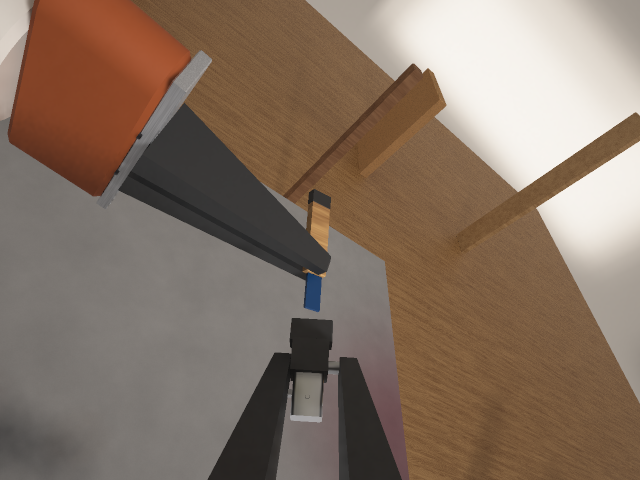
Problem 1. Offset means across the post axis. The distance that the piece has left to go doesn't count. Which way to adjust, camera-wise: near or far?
Far.
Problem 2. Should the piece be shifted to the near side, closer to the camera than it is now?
No
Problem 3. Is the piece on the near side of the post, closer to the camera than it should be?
Yes
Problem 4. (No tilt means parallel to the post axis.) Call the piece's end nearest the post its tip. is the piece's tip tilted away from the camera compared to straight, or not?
yes
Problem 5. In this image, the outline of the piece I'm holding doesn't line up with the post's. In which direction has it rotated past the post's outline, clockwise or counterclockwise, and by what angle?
Counterclockwise, 37°.
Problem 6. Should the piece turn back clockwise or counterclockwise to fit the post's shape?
clockwise
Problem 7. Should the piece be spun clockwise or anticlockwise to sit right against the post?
clockwise
